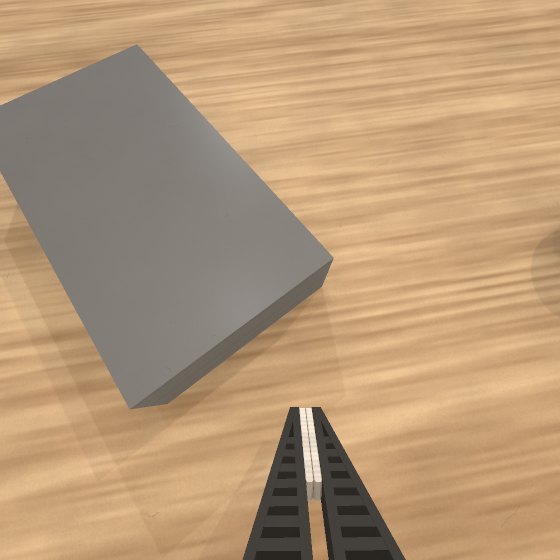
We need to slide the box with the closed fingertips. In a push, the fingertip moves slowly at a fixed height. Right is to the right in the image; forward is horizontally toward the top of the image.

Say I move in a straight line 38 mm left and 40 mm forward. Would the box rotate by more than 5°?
No.

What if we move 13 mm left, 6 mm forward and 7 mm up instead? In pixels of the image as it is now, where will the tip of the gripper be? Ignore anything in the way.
[272, 399]
